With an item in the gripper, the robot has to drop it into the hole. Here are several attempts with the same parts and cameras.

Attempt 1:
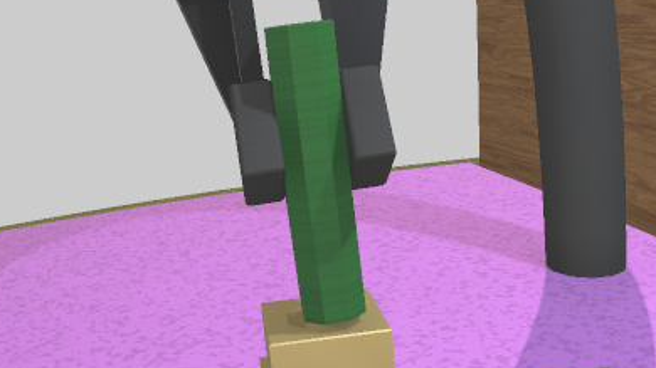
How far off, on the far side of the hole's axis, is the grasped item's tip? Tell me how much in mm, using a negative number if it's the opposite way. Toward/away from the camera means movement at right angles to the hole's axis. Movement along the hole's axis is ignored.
-4
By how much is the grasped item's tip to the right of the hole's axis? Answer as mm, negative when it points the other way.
3
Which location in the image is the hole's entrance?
(322, 315)
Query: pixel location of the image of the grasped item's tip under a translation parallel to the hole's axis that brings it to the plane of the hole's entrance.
(334, 320)
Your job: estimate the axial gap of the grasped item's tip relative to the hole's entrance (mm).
2 mm

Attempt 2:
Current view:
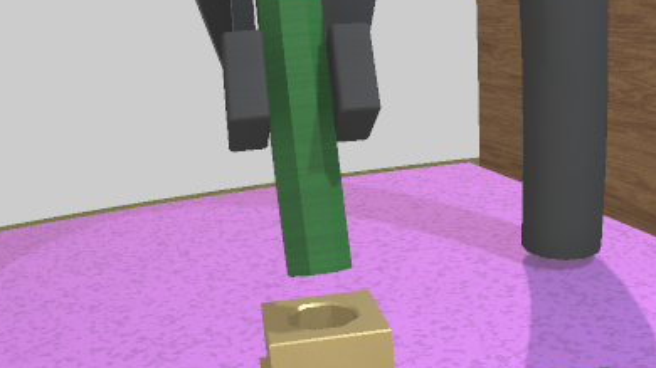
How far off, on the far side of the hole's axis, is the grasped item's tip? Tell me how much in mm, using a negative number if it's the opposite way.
-4
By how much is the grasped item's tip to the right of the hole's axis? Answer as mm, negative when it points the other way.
0
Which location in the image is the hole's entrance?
(322, 315)
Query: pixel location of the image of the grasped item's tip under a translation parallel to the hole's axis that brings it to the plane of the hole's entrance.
(323, 320)
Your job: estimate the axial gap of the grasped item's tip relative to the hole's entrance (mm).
12 mm

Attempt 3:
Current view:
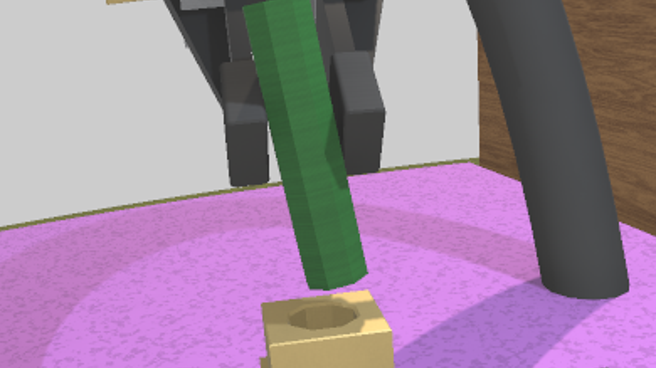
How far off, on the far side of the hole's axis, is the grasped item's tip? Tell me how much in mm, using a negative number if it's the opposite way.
2
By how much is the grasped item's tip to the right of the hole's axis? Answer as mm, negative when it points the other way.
4
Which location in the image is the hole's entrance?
(322, 315)
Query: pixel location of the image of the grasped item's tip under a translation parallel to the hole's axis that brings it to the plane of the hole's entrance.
(339, 311)
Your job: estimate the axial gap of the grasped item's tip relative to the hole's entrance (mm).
9 mm

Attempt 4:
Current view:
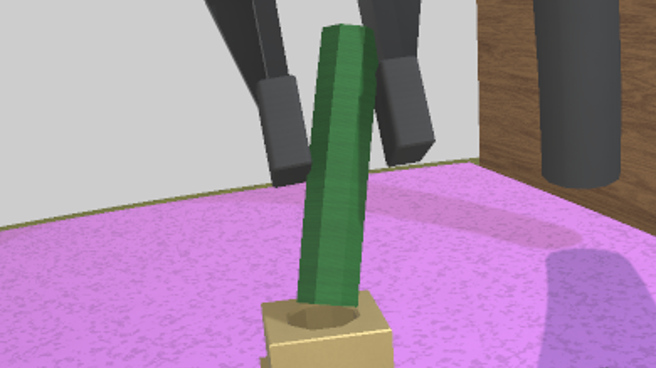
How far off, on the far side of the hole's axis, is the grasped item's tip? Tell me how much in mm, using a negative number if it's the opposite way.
-1
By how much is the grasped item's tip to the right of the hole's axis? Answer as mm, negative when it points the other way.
1
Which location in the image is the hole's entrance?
(322, 315)
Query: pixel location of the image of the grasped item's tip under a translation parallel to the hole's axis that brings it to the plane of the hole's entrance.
(327, 316)
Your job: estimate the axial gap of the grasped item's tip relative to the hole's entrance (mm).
3 mm

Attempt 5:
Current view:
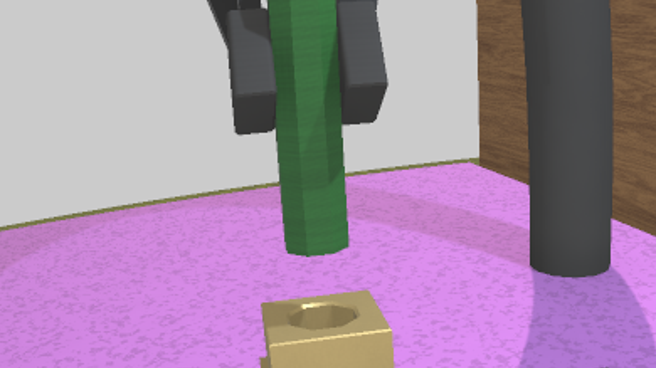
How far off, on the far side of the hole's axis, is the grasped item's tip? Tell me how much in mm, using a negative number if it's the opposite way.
0
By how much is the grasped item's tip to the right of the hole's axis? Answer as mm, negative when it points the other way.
0
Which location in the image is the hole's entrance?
(322, 315)
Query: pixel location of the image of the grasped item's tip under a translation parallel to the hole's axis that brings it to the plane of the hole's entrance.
(322, 315)
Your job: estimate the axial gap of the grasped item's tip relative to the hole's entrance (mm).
17 mm

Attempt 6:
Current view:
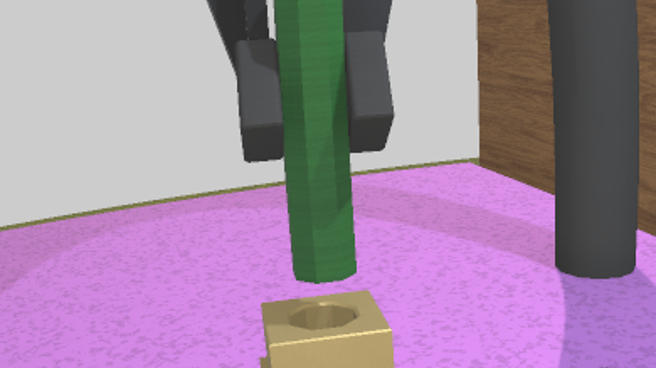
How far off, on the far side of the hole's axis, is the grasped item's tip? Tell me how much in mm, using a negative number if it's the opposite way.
1
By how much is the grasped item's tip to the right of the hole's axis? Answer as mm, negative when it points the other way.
1
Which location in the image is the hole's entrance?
(322, 315)
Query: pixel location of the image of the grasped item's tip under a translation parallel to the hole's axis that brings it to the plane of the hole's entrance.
(328, 313)
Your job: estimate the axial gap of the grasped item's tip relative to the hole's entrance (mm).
10 mm
